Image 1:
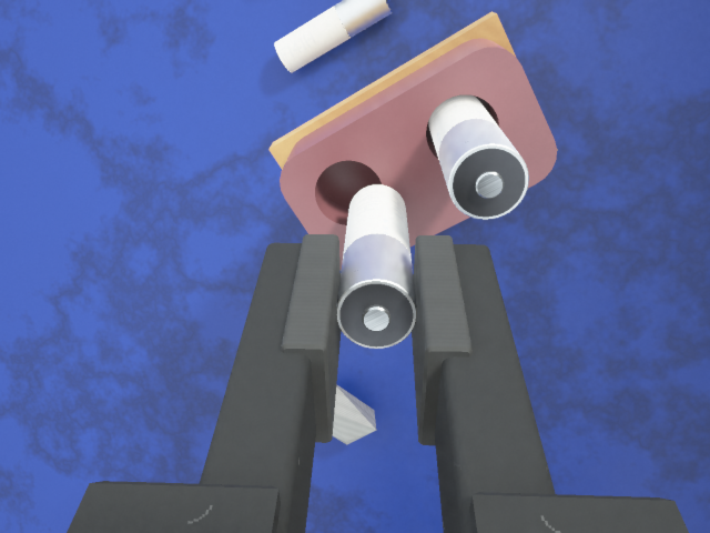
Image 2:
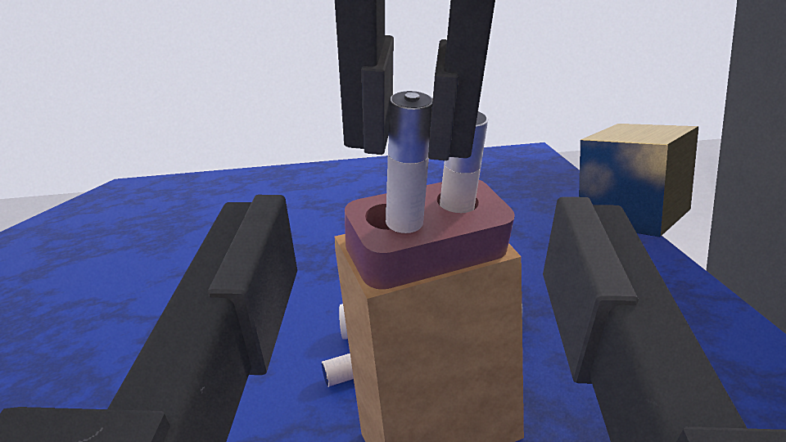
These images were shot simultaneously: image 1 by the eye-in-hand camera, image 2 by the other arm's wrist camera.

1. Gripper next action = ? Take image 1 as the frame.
Move the held cell 7 mm left and 4 mm toward the camera. Then guide it straight in.
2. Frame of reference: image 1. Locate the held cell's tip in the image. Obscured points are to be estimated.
x=377, y=211
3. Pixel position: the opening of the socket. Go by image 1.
x=349, y=193
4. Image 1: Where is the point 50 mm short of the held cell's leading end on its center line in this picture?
x=376, y=316
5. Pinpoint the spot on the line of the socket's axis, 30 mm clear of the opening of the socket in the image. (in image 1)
x=342, y=244
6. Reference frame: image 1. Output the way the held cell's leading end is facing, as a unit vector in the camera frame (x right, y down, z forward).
[0.05, -0.45, 0.89]
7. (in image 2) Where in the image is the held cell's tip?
x=404, y=222
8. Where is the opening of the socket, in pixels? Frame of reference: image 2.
x=387, y=216
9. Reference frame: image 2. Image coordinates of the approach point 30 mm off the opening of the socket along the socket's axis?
x=389, y=148
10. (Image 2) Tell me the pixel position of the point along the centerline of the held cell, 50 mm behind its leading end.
x=411, y=98
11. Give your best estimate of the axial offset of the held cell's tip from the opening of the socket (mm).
1 mm
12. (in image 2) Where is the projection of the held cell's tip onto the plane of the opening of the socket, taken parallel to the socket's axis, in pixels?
x=404, y=224
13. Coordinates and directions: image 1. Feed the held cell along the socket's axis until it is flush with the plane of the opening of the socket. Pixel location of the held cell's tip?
x=377, y=209
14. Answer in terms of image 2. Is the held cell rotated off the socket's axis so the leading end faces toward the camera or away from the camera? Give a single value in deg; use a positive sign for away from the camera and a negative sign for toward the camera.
0
